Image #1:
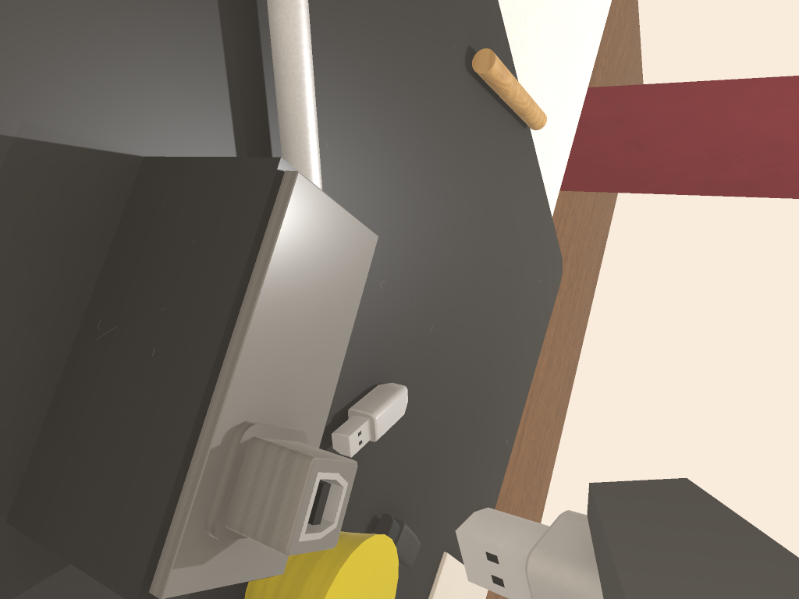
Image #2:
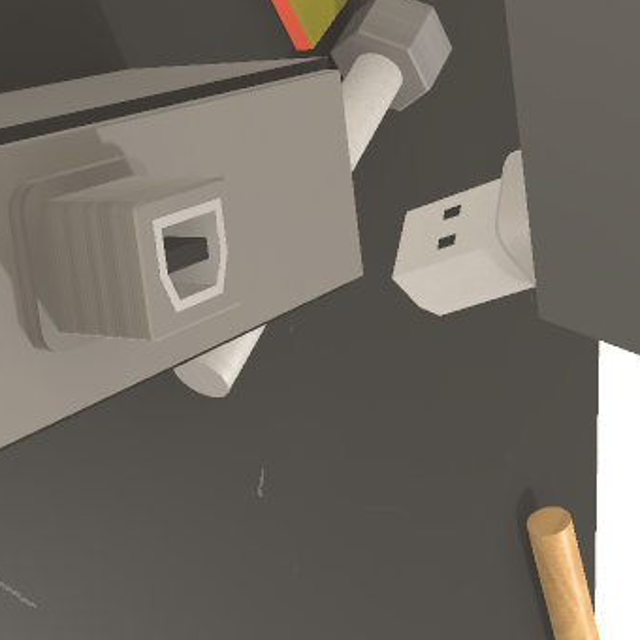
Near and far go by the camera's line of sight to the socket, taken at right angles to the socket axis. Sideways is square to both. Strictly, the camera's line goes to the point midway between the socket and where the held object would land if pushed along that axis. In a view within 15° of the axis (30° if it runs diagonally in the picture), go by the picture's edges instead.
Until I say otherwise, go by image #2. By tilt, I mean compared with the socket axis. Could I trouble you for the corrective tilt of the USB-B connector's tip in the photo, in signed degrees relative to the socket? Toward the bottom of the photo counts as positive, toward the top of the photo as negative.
-18°
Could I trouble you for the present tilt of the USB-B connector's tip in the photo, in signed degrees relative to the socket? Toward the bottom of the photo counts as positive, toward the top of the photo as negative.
+18°
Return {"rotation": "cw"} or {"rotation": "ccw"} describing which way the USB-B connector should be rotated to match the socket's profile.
{"rotation": "cw"}
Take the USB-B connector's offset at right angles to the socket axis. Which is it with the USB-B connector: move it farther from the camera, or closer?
Move it closer to the camera, 3.1 mm.
